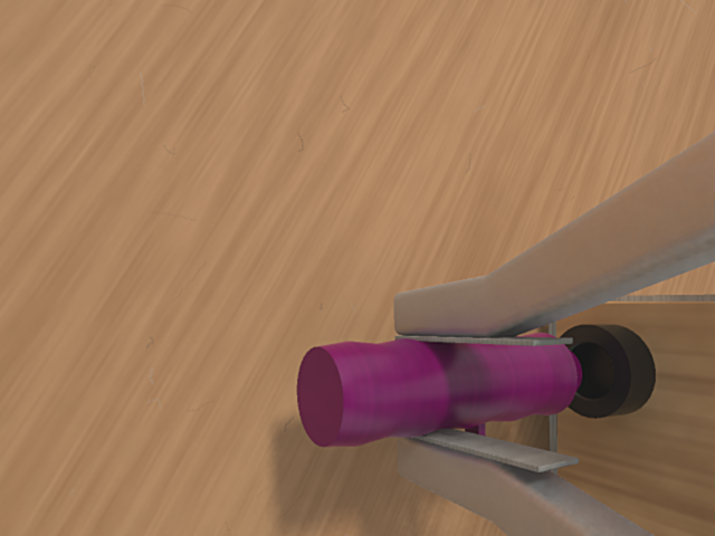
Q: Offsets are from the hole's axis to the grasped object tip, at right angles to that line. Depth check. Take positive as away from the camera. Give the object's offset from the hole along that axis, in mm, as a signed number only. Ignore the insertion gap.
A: +2.0

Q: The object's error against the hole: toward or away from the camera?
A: Away
